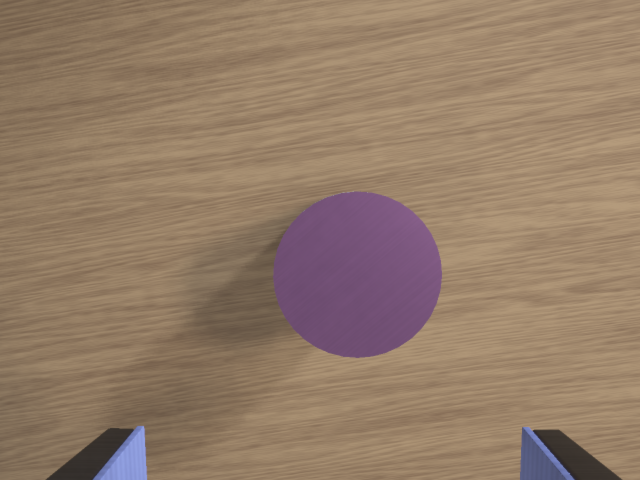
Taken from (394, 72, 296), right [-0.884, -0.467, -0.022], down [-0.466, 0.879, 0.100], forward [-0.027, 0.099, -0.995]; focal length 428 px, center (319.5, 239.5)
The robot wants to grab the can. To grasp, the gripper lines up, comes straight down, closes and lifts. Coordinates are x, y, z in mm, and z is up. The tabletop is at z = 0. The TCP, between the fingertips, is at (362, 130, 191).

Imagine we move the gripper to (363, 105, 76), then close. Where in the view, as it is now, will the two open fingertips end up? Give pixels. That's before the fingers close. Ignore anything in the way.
(258, 281) and (445, 280)

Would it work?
Yes.

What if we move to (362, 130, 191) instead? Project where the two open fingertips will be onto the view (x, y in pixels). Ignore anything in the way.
(147, 452) and (521, 453)
